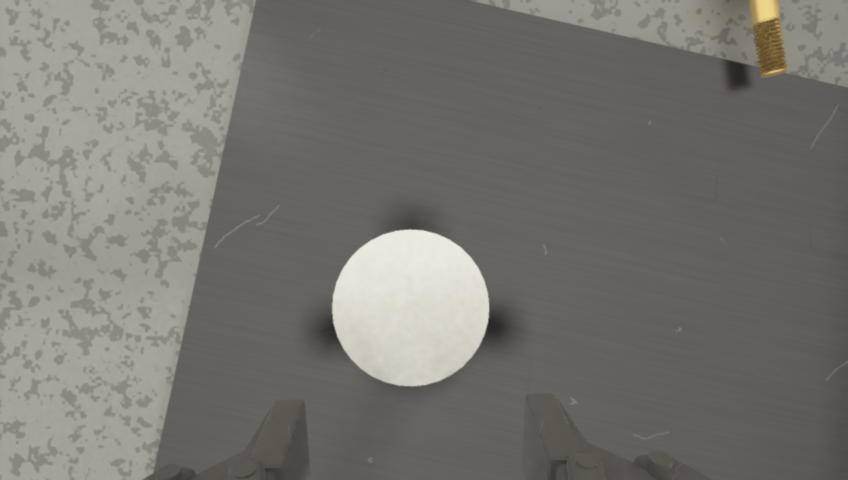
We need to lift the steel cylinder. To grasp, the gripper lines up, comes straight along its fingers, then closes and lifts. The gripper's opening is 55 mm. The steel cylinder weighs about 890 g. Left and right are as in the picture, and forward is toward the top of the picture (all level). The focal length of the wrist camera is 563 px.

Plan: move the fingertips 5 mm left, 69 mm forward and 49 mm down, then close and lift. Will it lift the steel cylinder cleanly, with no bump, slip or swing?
No.

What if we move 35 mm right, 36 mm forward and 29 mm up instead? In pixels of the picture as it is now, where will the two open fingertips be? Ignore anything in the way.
(454, 311) and (721, 305)

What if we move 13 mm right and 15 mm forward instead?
(358, 381) and (573, 376)

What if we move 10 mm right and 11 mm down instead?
(351, 423) and (551, 418)
